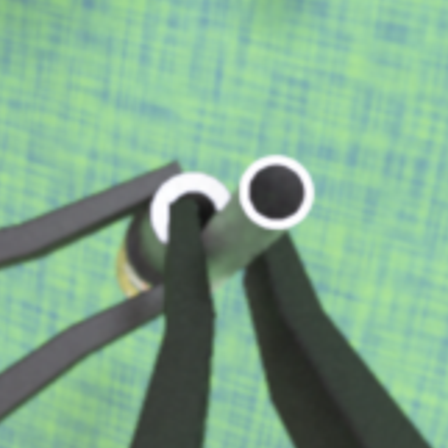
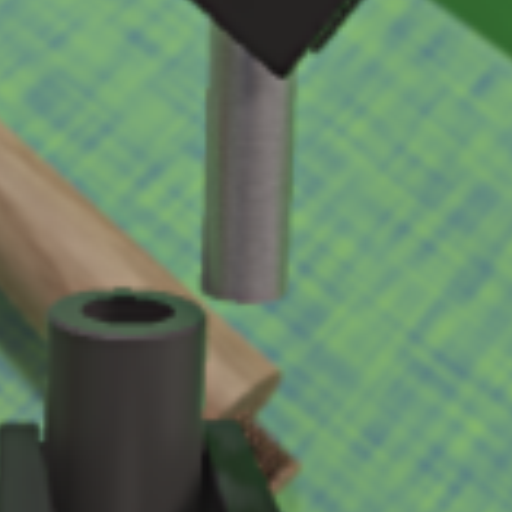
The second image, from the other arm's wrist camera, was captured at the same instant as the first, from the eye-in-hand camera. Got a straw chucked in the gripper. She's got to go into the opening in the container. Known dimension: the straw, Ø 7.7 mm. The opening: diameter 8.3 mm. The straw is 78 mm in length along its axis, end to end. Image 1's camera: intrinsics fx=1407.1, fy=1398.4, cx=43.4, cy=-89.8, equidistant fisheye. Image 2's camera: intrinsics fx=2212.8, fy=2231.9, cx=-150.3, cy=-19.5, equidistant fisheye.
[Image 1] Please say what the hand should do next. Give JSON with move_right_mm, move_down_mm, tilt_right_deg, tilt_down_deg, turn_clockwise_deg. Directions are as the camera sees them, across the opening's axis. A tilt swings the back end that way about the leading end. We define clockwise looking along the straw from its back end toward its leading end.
{"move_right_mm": -0.7, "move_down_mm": -10.3, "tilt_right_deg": 0, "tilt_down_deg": 0, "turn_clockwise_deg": 0}
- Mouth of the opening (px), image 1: (193, 213)
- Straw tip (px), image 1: (201, 272)
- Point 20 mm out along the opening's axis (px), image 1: (206, 193)
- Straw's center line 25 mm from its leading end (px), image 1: (219, 253)
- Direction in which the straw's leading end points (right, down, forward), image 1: [0.00, 0.36, 0.93]
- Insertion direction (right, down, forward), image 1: [0.00, 0.36, 0.93]
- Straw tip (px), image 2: (243, 290)
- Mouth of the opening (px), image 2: (127, 310)
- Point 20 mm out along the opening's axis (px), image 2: (134, 86)
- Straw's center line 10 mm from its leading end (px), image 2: (248, 177)
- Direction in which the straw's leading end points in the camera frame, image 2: [0.00, 0.99, 0.16]
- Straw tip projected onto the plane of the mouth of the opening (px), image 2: (242, 321)
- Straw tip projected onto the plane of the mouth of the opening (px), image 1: (199, 274)
